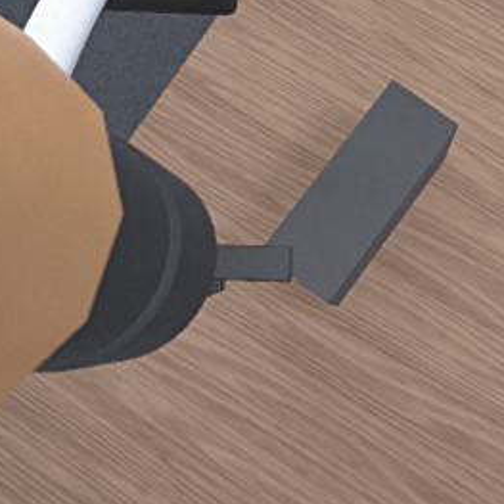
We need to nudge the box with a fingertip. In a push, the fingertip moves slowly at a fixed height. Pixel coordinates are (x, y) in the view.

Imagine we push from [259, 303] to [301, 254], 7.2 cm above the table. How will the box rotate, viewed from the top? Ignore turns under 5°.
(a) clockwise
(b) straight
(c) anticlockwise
b
